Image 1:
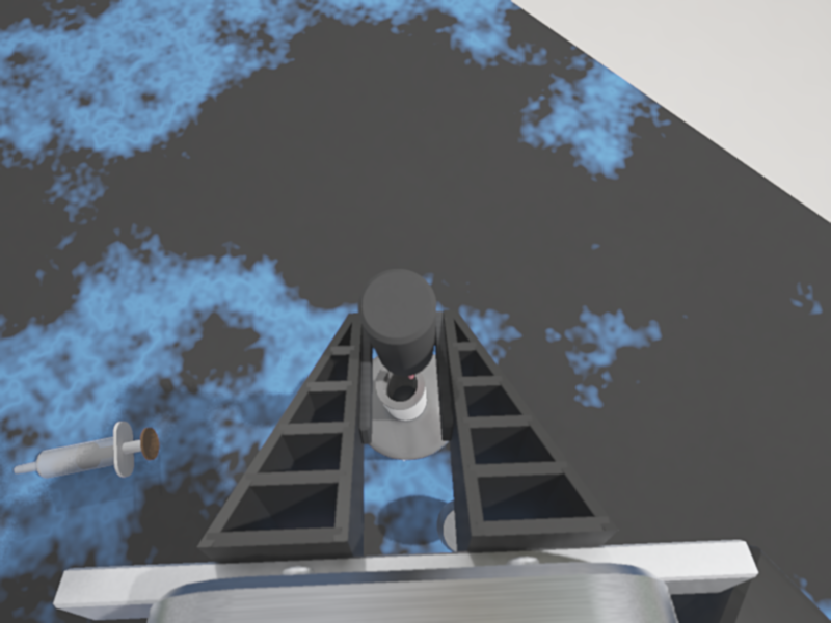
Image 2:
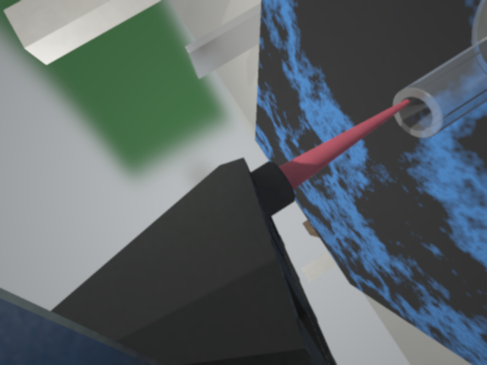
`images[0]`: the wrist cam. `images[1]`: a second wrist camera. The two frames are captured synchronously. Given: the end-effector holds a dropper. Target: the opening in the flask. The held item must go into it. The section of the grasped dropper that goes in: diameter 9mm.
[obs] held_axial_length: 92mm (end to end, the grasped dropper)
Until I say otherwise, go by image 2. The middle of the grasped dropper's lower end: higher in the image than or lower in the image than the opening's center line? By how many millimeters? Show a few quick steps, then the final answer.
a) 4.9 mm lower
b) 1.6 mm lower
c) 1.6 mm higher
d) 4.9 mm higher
Tip at [407, 101], opening at [414, 114]
Gap along the axis ≈ 0.1 mm
Pushed straight in, it lands at [407, 101]
Its miss has a component of 14.6 px toward the top of the picture
Scale that way ≈ 3.01 px/mm
Offset = 14.6 / 3.01 = 4.9 mm
=> d
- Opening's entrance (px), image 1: [400, 384]
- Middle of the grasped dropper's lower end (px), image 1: [411, 376]
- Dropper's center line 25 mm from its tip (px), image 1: [408, 364]
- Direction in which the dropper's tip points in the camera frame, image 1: [0.02, 0.27, 0.96]
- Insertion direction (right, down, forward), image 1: [0.02, 0.27, 0.96]
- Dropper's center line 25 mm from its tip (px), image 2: [345, 140]
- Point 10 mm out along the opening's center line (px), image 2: [390, 129]
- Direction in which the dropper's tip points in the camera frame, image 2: [0.85, -0.53, 0.06]
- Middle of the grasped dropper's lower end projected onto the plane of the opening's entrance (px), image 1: [411, 376]
